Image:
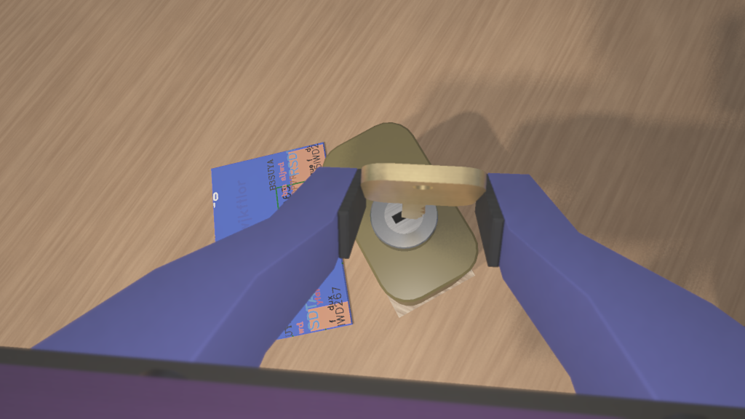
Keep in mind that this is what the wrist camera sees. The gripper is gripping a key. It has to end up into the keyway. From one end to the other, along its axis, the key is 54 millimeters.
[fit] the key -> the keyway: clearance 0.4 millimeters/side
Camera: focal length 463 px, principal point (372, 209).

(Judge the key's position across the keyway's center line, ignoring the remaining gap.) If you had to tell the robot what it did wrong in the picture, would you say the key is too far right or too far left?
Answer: I'd say it's too far right.
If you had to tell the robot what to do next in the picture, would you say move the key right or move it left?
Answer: I'd say move it left.
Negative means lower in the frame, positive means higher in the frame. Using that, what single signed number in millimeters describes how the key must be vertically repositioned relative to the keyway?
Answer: +3.7 mm
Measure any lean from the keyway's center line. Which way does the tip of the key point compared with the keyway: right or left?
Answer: Left
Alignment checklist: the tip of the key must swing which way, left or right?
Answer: right
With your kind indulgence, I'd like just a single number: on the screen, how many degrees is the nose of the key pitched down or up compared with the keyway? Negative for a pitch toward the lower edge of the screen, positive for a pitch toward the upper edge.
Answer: +4°
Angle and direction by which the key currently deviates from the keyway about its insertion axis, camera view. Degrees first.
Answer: 32° clockwise
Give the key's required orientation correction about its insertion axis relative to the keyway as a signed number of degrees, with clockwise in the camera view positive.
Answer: -32°
